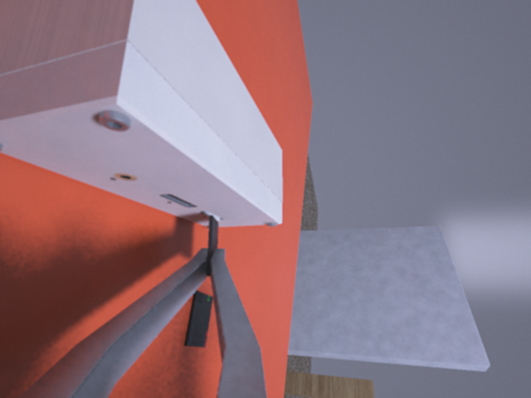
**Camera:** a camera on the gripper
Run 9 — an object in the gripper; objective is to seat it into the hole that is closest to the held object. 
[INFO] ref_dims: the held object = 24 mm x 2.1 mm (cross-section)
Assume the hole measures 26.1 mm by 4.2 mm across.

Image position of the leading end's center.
(214, 219)
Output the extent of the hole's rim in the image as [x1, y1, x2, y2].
[198, 211, 225, 220]
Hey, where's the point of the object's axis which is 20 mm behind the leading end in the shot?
(212, 254)
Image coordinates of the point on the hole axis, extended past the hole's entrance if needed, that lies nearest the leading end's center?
(213, 219)
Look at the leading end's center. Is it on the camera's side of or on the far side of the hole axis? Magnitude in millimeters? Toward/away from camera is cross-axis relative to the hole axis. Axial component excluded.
Unclear from this view: somewhere between 11.0 mm to the camera's side and 1.0 mm to the far side. A closer look or another angle would help.
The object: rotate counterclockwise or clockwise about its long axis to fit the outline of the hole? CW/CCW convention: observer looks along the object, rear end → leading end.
counterclockwise
